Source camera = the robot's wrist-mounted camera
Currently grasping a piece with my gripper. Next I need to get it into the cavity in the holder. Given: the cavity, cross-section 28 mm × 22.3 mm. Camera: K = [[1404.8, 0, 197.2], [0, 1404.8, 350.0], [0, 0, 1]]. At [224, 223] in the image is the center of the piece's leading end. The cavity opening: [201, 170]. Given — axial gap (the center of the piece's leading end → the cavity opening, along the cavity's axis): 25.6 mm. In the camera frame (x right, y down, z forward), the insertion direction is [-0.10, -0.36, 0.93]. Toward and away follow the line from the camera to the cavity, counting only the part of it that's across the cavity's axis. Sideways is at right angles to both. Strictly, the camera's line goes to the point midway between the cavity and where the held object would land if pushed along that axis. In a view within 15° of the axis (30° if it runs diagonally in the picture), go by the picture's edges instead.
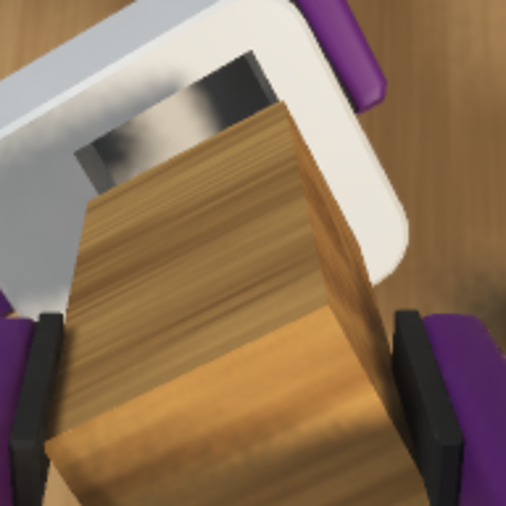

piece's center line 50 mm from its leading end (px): [236, 418]
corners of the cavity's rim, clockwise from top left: [72, 152], [251, 49], [326, 188], [154, 285]
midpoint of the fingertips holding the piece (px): [228, 341]
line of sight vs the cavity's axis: 15 degrees
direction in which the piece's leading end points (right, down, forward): [0.00, -0.43, 0.90]
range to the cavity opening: 19.6 cm
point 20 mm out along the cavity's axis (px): [218, 209]
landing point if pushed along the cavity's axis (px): [203, 172]
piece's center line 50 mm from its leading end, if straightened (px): [292, 378]

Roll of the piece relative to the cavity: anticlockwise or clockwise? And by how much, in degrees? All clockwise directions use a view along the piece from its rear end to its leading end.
clockwise, 1 degree

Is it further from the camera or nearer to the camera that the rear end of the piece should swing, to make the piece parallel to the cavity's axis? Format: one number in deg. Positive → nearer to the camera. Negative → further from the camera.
+2

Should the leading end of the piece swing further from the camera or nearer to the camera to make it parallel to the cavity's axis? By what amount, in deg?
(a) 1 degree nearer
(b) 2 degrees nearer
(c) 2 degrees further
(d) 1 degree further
c

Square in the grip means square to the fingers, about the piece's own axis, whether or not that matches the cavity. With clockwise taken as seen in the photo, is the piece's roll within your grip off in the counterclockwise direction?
Yes

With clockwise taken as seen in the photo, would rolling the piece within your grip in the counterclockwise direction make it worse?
Yes

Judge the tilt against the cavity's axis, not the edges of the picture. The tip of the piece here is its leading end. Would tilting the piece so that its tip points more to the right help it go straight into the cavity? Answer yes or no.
no
